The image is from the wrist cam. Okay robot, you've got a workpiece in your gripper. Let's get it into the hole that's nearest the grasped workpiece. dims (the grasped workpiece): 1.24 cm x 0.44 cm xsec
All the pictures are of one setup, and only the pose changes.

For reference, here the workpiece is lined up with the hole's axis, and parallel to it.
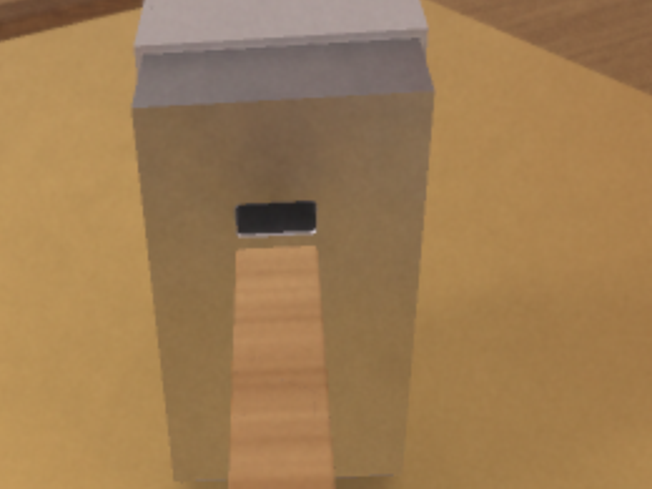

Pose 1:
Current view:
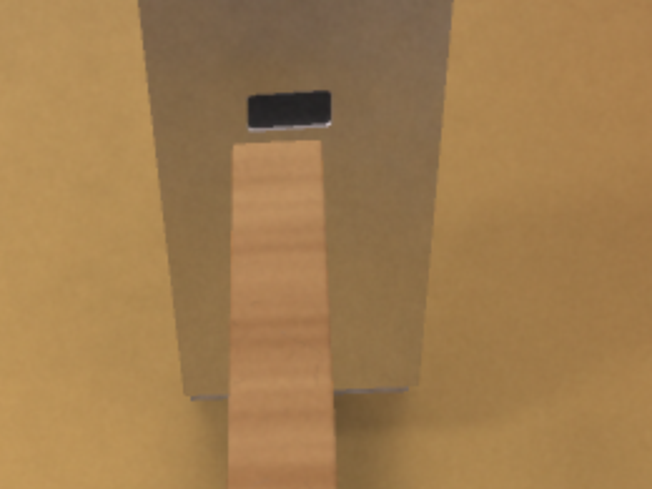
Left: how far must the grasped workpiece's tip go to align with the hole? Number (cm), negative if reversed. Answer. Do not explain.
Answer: -0.19
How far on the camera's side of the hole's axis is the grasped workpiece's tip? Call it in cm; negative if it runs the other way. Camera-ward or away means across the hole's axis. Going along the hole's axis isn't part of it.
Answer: 0.36
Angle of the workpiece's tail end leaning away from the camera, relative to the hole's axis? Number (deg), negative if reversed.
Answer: 12
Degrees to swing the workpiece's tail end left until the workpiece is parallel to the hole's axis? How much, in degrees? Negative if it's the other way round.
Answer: 0
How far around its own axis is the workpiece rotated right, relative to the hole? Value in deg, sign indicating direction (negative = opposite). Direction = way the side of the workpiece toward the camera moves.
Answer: 1
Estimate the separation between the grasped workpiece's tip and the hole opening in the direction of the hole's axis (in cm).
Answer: 2.06 cm

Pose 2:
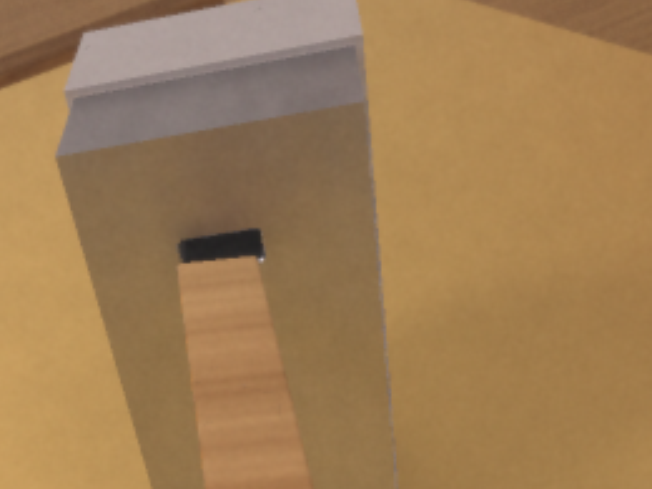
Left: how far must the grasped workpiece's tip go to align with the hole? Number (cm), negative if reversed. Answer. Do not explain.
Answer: -0.04
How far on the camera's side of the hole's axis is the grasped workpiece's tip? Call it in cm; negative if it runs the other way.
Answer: -0.16
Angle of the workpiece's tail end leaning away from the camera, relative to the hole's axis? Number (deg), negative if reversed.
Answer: -2
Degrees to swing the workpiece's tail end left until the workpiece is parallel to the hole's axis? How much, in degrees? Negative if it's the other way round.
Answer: 7
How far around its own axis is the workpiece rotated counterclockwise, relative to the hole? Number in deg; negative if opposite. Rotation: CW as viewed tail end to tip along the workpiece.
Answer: -7
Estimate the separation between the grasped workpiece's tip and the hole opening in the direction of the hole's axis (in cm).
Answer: 0.36 cm

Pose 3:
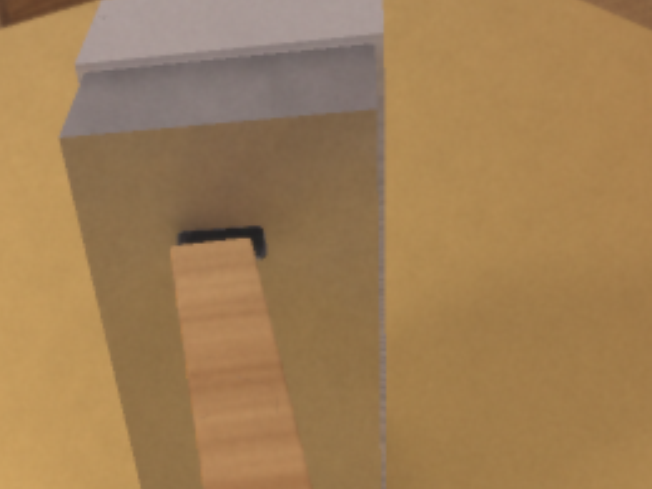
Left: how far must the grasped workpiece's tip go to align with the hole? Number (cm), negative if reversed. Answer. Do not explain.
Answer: -0.14
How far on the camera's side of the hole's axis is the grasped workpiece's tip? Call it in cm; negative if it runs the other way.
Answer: -0.04
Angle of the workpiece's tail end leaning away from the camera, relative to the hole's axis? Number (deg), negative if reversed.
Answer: -3
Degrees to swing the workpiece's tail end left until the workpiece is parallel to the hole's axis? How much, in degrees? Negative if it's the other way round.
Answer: 10
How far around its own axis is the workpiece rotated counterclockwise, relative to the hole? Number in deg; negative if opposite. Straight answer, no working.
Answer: -3
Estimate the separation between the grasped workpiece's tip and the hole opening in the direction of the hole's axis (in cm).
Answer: 0.19 cm

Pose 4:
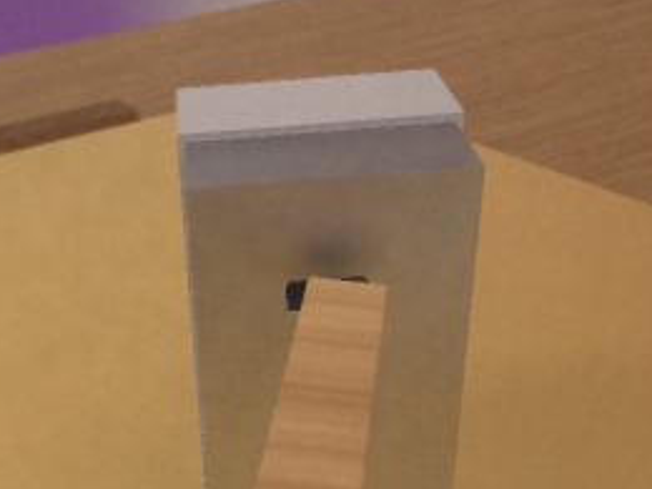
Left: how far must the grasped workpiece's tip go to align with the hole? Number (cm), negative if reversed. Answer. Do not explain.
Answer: 0.32
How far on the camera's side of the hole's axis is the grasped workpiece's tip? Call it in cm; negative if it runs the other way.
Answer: 0.24
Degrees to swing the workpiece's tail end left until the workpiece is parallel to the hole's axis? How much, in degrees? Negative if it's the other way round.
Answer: -11
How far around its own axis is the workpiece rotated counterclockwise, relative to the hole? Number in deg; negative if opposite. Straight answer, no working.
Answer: -6
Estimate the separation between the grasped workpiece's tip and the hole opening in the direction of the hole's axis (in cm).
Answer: 0.63 cm

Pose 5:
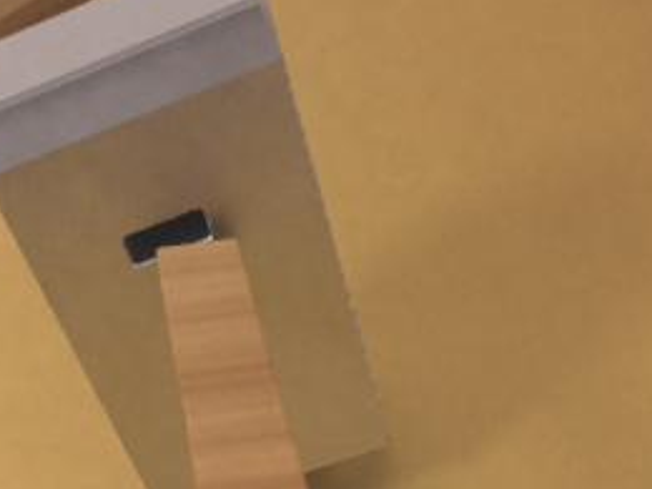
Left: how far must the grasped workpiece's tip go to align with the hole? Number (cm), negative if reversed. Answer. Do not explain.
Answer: 0.41
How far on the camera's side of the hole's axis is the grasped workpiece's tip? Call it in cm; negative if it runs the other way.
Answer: -0.19
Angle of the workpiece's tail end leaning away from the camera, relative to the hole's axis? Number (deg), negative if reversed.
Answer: 0
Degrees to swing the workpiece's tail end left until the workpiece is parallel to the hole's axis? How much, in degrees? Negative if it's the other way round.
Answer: 1
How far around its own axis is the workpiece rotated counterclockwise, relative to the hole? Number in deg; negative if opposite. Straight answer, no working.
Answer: -15
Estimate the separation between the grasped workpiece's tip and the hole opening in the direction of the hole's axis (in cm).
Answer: 0.31 cm

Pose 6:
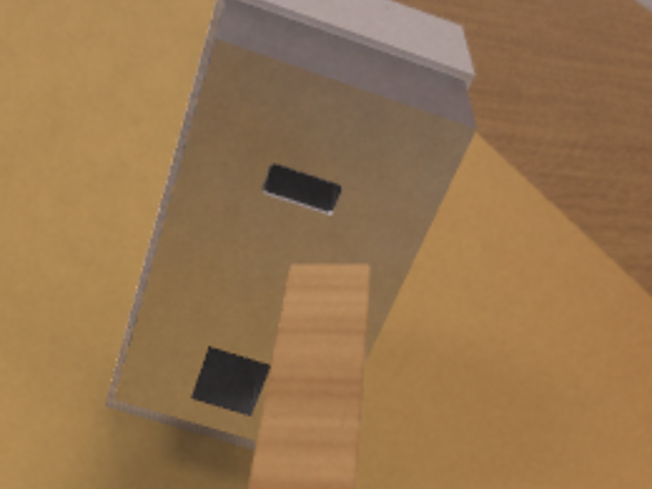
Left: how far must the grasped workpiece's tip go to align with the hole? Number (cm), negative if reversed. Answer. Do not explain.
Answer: 0.48
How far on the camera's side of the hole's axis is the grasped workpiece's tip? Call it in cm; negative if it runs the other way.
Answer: -0.04
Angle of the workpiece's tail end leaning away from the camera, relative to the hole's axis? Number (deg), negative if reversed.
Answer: -1
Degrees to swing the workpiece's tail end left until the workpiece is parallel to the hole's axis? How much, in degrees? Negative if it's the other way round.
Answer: -3
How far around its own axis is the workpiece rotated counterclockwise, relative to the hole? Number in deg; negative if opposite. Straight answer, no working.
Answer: 20
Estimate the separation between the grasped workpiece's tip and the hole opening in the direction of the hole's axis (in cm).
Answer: 3.01 cm

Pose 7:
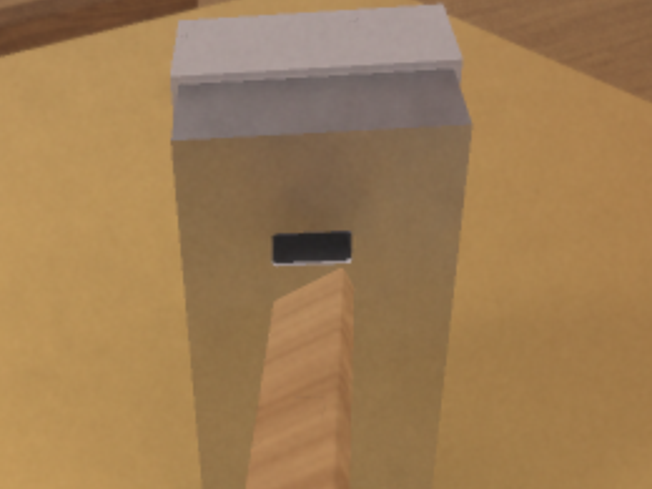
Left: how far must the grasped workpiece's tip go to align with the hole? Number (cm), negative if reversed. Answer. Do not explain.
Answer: -0.02
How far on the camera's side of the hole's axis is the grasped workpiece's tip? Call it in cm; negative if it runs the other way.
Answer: -0.17
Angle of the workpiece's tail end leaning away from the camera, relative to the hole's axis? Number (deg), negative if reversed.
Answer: -6
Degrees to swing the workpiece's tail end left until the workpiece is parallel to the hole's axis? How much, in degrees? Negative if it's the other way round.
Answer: -4
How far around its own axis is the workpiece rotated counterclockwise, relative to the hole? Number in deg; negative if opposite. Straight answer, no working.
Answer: 27
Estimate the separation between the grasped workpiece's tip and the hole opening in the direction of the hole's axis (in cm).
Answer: 1.14 cm
